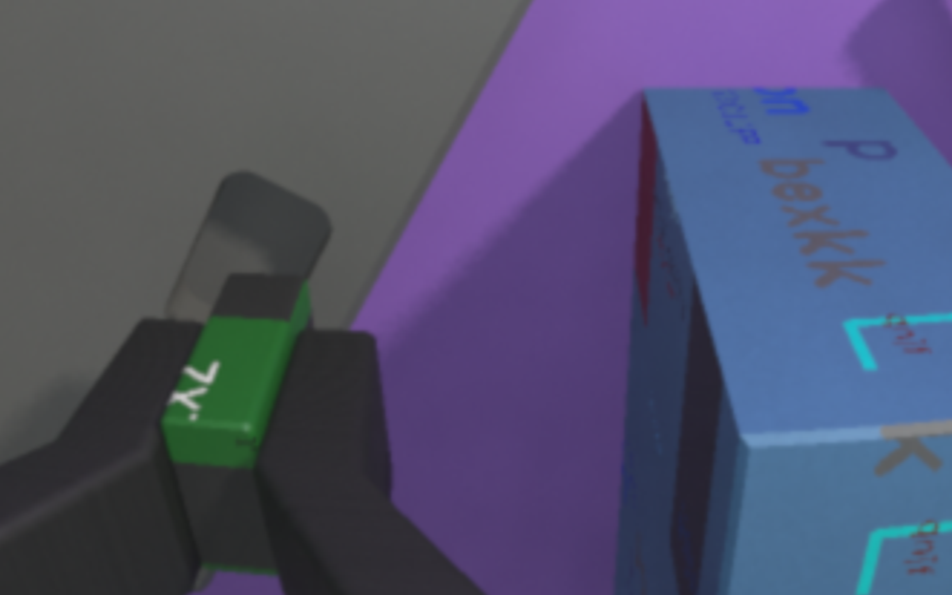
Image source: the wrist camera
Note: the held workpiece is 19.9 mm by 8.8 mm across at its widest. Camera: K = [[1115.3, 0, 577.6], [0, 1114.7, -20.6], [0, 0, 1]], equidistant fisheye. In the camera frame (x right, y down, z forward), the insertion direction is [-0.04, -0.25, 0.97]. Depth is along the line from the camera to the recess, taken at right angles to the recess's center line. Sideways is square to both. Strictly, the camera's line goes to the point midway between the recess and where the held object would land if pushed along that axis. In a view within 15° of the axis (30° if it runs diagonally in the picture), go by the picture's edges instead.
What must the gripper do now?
Swing the held workpiece's tail end 4 degrees towards the camera, pivoting on its leading end. Roll it 29 degrees clockwise, as seen from its tail end. Move the held workpiece 6.6 mm left and 2.3 mm towards the camera. Then push it straight in.
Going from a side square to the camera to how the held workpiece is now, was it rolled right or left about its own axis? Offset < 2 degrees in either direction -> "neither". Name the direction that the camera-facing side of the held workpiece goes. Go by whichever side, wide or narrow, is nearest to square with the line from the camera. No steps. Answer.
Left
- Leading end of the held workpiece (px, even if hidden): [279, 348]
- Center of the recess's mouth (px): [244, 273]
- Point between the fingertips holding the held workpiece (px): [266, 401]
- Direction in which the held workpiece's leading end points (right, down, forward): [-0.01, -0.31, 0.95]
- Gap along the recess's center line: 7.5 mm
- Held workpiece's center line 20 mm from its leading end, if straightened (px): [239, 463]
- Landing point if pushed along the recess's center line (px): [291, 312]
